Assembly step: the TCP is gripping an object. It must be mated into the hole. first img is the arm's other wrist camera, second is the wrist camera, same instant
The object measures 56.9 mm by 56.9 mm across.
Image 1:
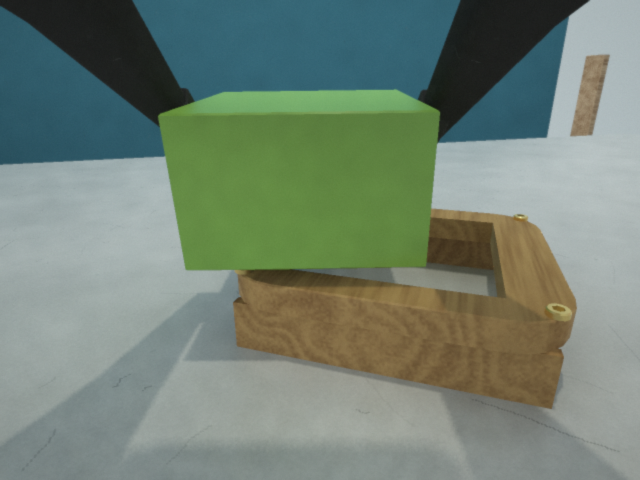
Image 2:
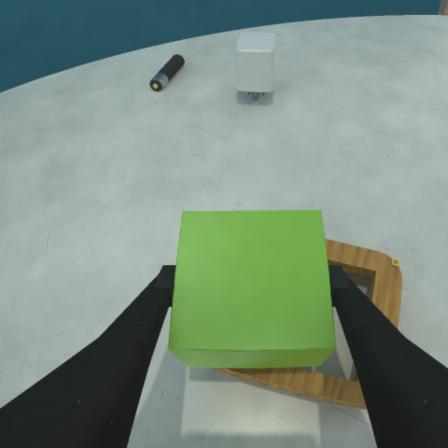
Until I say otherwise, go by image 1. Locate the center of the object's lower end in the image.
(310, 225)
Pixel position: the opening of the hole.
(396, 241)
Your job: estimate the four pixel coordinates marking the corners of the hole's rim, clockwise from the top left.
(268, 266), (333, 208), (493, 222), (506, 298)
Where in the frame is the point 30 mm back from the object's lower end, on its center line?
(306, 121)
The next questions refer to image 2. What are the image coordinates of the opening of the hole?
(309, 308)
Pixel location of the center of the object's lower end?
(253, 306)
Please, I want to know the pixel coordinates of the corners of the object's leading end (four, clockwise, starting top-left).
(195, 251), (310, 250), (320, 366), (186, 366)
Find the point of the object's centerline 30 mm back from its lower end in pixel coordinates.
(252, 280)
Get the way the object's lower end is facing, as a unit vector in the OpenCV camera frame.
[0.02, 0.60, 0.80]
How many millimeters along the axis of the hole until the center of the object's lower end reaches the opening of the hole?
5 mm
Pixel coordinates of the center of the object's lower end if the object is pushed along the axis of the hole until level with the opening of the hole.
(253, 311)
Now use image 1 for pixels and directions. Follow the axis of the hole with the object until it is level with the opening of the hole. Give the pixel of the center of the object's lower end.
(310, 242)
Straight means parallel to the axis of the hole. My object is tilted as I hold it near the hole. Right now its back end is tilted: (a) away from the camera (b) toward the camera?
b
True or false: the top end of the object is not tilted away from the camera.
True
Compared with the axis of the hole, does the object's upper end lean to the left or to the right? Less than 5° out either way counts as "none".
none
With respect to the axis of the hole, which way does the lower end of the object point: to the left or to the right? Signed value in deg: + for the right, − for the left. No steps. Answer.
1
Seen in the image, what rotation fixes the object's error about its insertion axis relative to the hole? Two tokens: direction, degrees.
clockwise 18
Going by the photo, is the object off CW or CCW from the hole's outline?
It's off 18° CCW.
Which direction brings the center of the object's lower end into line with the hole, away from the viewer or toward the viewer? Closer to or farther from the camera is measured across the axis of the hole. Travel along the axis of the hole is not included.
away
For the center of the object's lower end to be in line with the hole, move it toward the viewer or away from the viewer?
away
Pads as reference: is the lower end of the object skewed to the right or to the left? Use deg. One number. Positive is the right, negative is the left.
1
